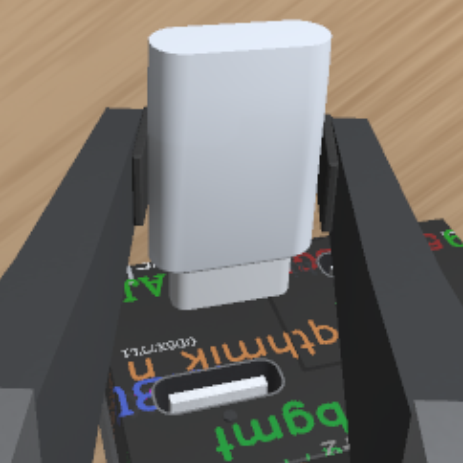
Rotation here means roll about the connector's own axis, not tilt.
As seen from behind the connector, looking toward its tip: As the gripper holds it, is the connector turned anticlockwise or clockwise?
Anticlockwise
